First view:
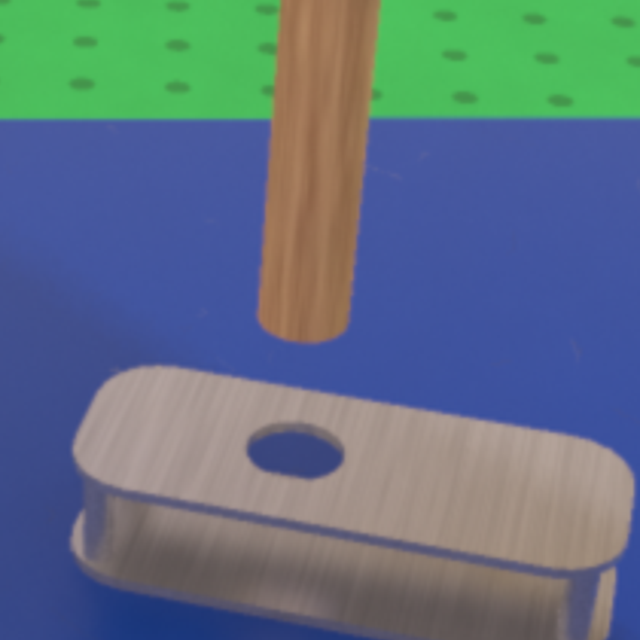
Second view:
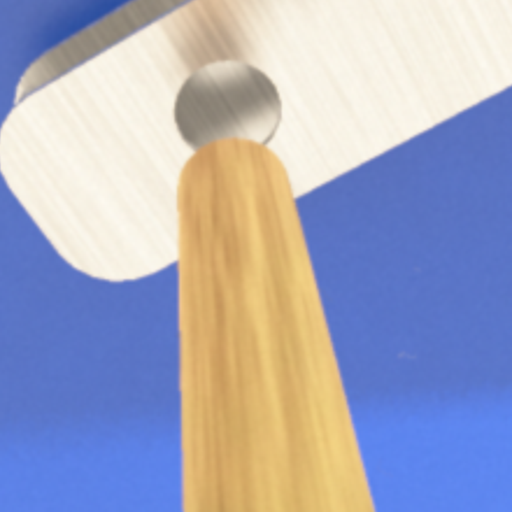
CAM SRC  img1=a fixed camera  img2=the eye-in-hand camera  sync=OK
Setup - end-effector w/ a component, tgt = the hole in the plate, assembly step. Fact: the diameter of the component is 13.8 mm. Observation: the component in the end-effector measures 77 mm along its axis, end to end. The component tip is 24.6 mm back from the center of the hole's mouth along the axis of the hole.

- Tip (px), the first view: (303, 317)
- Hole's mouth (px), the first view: (295, 450)
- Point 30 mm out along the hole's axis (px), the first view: (309, 289)
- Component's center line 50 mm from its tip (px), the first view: (329, 12)
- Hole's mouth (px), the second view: (227, 112)
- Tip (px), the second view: (233, 189)
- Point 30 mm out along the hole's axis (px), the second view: (242, 209)
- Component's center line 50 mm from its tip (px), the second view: (274, 490)
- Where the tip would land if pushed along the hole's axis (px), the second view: (222, 112)
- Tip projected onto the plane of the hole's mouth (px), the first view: (291, 448)
